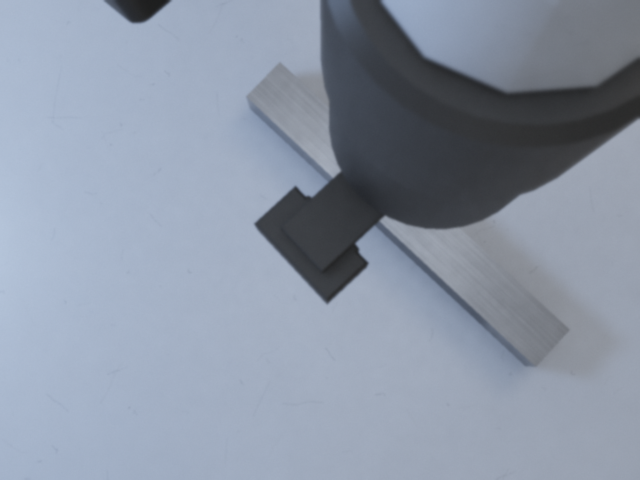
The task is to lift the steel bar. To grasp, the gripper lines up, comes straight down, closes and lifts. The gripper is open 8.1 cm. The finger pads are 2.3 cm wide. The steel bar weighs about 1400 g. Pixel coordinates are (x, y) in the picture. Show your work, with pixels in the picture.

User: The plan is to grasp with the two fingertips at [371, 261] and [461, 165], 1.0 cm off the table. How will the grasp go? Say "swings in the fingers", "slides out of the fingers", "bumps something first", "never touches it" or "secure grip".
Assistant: Way in: clear.
The fingers overlap it by 1.7 cm from their tips.
Width at the pads: 2.9 cm
Once gripped, the pads press on it head-on.
Weight: about 1400 g
Center of mass: [402, 214], 0.6 cm horizontally from the middle of where it's gripped
The pads can hold that.
Answer: secure grip
